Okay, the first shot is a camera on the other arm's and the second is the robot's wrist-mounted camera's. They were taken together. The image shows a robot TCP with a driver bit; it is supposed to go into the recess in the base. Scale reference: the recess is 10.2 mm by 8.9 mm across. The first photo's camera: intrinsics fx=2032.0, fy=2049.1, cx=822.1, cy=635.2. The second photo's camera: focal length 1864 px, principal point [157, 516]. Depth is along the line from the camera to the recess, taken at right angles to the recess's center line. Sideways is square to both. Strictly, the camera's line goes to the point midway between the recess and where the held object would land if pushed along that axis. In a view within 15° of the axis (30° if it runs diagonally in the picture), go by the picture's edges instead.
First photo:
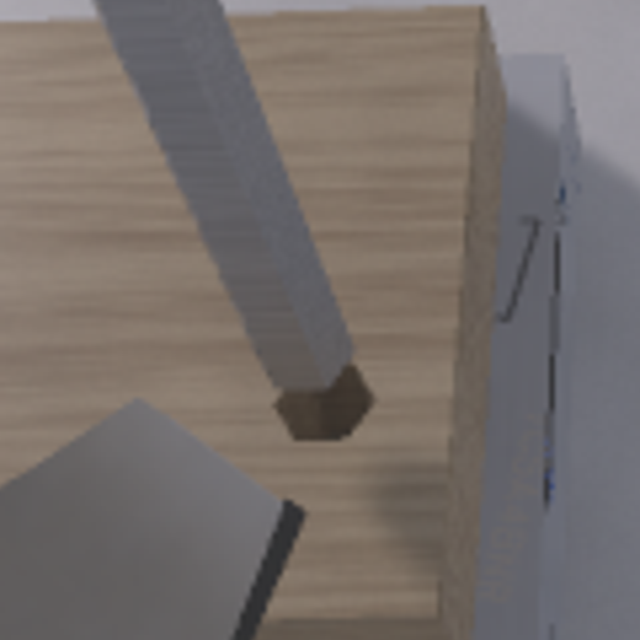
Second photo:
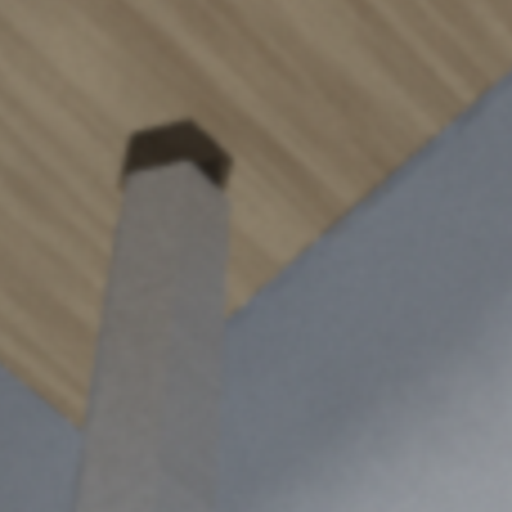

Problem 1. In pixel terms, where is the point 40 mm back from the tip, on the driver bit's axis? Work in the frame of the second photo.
[143, 492]

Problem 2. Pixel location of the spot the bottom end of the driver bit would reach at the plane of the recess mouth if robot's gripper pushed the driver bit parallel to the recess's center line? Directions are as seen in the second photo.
[176, 173]

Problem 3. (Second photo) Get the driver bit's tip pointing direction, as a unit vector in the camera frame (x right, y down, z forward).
[0.05, -0.57, 0.82]

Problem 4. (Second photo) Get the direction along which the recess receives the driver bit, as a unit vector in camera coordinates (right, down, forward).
[0.05, -0.57, 0.82]

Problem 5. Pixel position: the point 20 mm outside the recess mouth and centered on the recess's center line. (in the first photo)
[271, 273]

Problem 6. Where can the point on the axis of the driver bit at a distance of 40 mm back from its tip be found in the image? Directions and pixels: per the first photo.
[178, 52]

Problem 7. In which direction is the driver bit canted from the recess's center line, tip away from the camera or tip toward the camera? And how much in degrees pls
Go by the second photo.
Toward, 0.2 degrees

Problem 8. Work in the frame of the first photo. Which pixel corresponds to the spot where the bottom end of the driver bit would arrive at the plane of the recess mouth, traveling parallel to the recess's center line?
[325, 401]

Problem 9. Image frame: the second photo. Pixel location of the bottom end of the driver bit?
[173, 211]

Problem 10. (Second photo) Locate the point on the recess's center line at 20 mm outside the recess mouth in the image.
[164, 286]

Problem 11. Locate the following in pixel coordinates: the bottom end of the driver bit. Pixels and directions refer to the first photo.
[307, 357]

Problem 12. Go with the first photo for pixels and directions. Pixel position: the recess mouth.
[324, 402]

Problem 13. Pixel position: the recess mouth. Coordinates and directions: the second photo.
[175, 173]
